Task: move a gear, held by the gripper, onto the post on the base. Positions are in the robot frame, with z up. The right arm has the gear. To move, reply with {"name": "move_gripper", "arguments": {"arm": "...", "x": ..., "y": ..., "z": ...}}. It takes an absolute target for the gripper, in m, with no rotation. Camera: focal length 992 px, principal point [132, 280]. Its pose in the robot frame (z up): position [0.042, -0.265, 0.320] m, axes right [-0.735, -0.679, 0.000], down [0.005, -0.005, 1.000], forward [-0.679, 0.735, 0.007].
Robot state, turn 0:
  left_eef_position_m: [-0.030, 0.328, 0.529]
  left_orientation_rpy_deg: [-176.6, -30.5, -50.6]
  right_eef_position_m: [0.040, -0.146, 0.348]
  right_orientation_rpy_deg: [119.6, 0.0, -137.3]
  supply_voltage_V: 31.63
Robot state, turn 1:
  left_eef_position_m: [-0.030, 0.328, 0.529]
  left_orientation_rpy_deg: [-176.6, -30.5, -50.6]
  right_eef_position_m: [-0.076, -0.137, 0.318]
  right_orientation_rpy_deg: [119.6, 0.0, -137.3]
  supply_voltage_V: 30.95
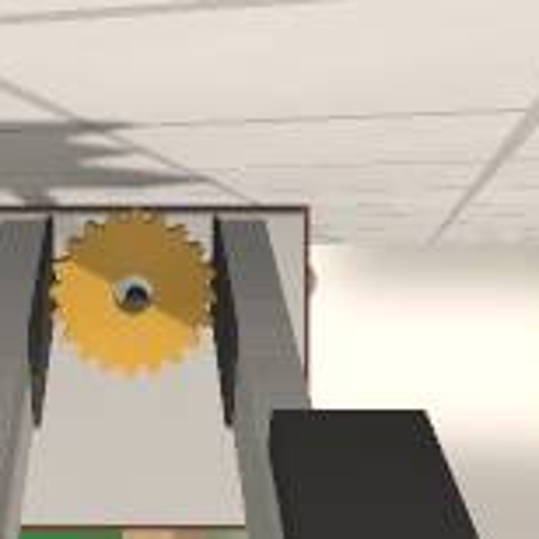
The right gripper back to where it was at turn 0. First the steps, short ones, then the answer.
Now at [-0.076, -0.137, 0.318]
Move by [0.116, -0.009, 0.030]
x: -0.076 + 0.116 = 0.040
y: -0.137 - 0.009 = -0.146
z: 0.318 + 0.030 = 0.348
Answer: {"name": "move_gripper", "arguments": {"arm": "right", "x": 0.040, "y": -0.146, "z": 0.348}}

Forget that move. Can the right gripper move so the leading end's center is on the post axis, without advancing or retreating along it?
{"name": "move_gripper", "arguments": {"arm": "right", "x": -0.077, "y": -0.138, "z": 0.321}}
